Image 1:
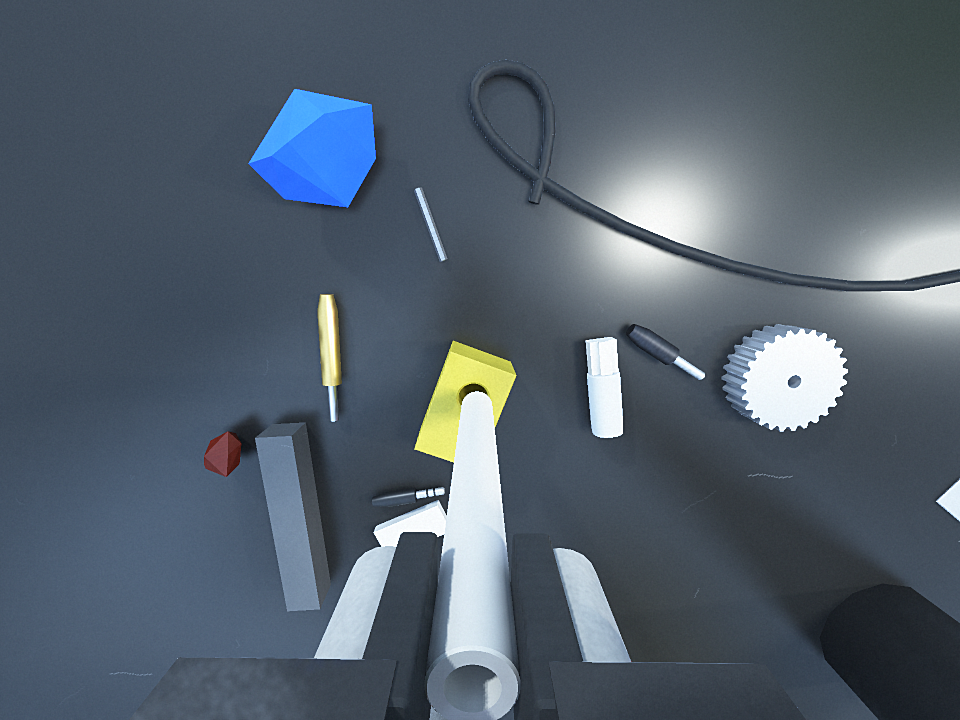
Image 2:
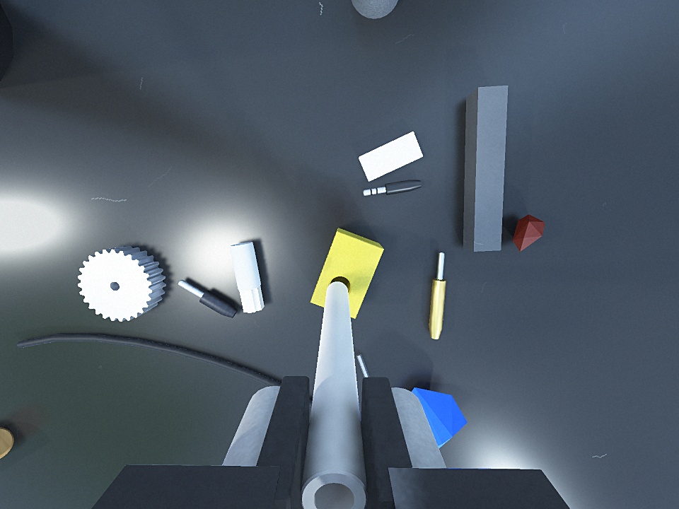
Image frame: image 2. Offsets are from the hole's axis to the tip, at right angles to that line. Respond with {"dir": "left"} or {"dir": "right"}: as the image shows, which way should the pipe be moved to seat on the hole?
{"dir": "right"}
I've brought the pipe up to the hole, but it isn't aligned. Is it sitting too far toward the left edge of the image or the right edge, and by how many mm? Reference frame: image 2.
The left edge, 1.3 mm
